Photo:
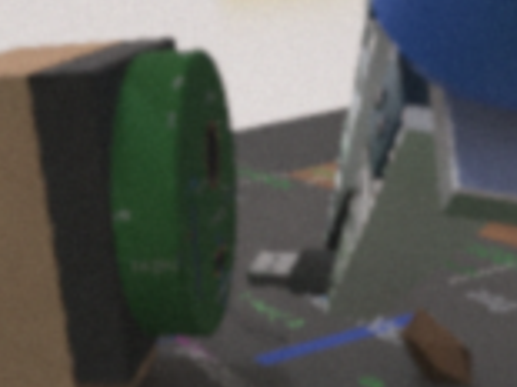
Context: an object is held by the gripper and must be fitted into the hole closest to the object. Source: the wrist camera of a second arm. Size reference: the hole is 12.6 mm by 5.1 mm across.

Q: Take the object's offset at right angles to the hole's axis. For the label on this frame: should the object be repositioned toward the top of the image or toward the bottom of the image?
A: Top
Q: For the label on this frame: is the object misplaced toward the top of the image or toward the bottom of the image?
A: Bottom
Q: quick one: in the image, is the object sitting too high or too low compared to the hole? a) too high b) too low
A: b
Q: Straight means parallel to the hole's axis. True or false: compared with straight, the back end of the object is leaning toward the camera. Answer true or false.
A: true
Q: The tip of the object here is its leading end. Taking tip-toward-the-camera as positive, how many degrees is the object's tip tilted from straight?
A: -10 degrees
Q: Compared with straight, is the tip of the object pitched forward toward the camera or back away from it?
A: The tip is pitched back away from the camera.
